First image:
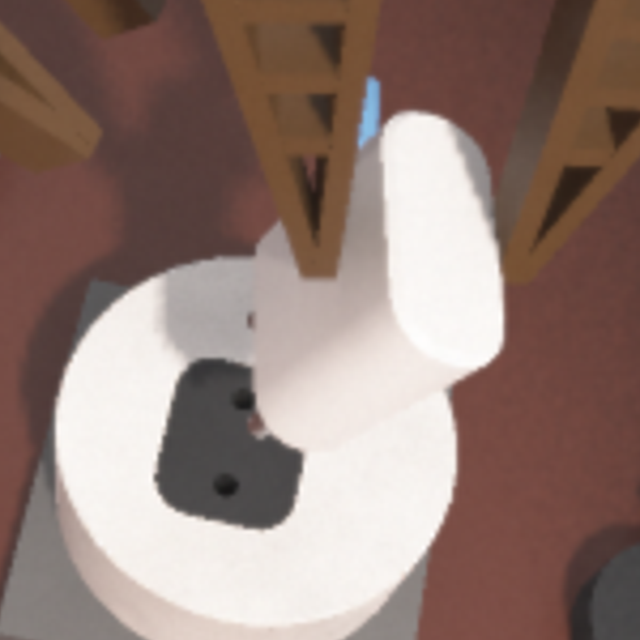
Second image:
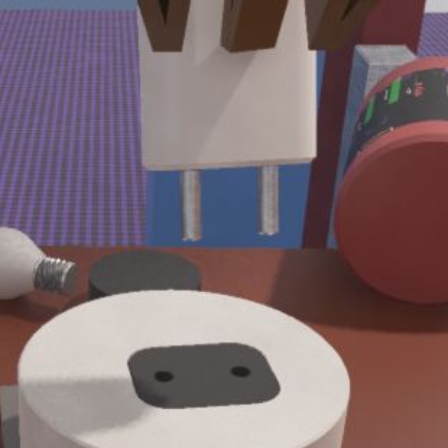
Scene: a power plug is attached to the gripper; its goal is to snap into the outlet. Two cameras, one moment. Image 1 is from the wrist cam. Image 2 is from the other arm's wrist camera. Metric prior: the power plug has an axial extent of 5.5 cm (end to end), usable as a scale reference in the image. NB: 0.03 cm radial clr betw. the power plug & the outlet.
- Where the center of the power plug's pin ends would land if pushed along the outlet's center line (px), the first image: (230, 459)
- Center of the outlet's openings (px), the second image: (202, 374)
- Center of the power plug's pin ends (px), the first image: (257, 373)
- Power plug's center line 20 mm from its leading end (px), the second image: (229, 145)

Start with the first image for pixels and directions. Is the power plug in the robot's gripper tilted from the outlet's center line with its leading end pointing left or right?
Left

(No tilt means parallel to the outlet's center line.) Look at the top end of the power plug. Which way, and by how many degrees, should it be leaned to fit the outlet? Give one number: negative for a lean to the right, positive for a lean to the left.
+20°
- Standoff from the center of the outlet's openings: 36.3 mm
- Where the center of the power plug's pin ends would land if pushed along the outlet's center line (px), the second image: (218, 373)
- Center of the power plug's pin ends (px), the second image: (230, 236)
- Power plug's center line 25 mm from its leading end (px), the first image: (333, 315)

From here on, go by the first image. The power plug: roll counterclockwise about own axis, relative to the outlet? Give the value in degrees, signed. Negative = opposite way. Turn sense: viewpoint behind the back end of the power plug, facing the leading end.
12

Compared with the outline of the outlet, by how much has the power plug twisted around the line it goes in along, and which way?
Anticlockwise, 12°.

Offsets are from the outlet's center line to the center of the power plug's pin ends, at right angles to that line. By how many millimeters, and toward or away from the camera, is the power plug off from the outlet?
4.0 mm toward the camera.
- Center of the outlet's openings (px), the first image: (235, 441)
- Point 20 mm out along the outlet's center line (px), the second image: (207, 301)
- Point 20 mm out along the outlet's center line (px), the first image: (249, 396)

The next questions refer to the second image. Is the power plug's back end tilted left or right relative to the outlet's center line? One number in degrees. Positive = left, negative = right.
5

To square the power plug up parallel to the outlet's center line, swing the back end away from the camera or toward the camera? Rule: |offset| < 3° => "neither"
Toward
